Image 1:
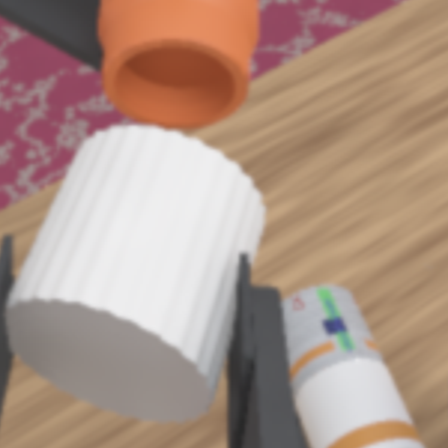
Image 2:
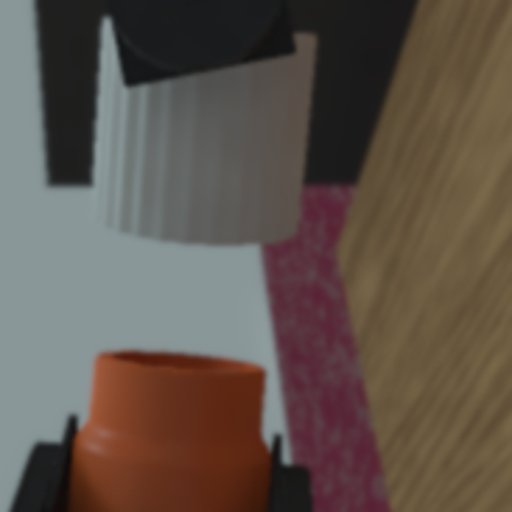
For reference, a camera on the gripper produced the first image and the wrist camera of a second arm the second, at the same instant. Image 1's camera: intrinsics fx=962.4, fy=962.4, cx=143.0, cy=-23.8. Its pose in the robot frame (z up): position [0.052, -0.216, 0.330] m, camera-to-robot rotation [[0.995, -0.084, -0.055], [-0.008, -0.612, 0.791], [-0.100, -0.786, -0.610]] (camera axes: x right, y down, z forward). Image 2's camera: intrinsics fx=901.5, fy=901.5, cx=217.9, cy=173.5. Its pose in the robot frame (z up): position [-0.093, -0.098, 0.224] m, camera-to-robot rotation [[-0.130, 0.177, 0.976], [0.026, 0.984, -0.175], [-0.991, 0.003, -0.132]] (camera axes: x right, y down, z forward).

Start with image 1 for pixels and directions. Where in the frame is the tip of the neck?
(174, 87)

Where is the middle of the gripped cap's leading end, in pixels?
(168, 191)

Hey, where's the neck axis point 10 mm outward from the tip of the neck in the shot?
(171, 133)

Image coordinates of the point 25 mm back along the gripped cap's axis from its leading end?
(114, 332)

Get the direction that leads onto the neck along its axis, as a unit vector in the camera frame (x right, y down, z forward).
[0.07, -0.70, 0.71]

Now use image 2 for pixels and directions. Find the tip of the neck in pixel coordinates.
(181, 360)

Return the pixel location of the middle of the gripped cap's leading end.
(195, 220)

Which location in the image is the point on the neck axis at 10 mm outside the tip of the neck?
(187, 294)

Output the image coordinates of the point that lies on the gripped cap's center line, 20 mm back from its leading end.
(205, 91)

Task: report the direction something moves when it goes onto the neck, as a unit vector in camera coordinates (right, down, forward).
[-0.09, 0.99, -0.10]

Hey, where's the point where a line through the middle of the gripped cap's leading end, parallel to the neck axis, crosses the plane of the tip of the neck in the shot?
(182, 360)

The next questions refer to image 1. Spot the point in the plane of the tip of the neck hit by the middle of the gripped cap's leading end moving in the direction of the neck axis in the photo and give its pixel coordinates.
(174, 87)

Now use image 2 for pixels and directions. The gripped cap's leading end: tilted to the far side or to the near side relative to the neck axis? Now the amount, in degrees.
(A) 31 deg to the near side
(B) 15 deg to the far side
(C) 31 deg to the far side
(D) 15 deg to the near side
B

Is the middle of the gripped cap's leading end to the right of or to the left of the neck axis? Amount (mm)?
right, 0.1 mm

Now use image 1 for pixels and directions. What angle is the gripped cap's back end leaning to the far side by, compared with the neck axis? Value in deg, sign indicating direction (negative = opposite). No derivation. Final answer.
0
